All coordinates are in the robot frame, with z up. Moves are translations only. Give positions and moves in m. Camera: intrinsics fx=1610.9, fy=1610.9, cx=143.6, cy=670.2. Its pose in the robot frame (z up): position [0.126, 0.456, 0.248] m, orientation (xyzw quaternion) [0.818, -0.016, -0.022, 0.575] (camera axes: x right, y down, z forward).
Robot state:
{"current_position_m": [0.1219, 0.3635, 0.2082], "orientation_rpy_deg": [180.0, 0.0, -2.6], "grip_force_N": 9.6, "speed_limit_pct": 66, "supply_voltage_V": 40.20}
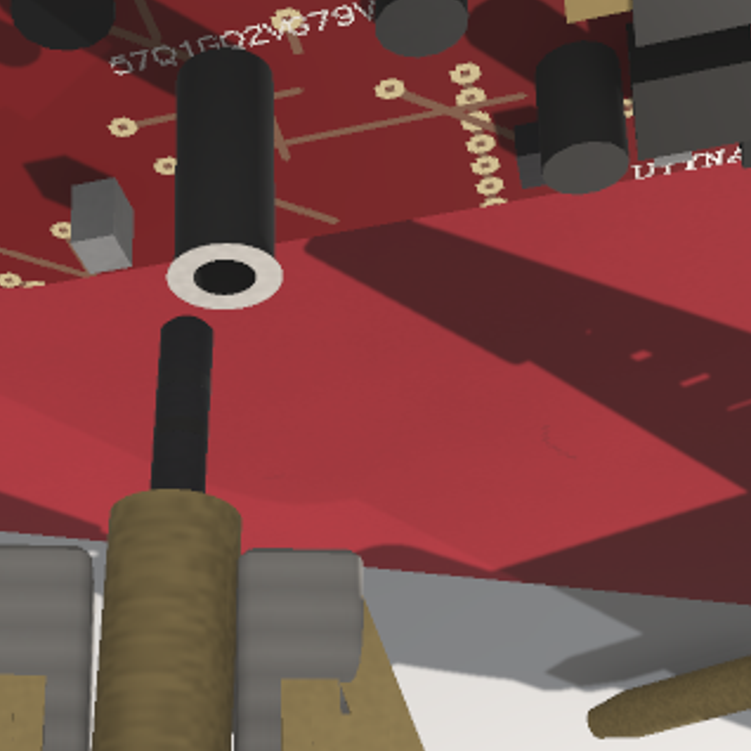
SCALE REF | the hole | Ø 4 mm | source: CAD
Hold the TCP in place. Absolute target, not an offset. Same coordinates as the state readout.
[0.1219, 0.3635, 0.2082]

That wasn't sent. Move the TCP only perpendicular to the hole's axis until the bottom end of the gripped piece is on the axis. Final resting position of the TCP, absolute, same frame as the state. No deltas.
[0.1244, 0.3687, 0.2082]
